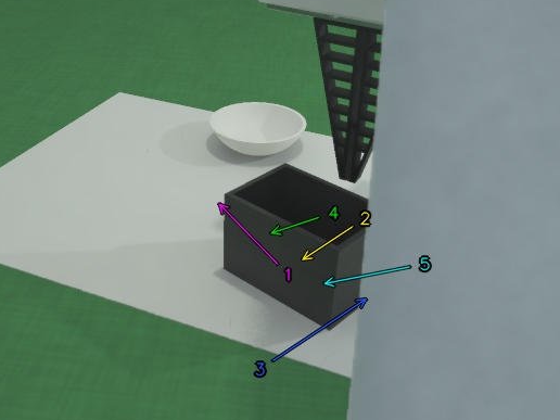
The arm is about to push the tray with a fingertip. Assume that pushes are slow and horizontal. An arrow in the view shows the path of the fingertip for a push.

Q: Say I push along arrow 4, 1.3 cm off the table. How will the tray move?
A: It slides, and turns counterclockwise by about 25° (seen from above).

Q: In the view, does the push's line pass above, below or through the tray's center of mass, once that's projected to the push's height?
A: Above it

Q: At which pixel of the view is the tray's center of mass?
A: (305, 247)

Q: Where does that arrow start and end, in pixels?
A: From (318, 217) to (271, 232)
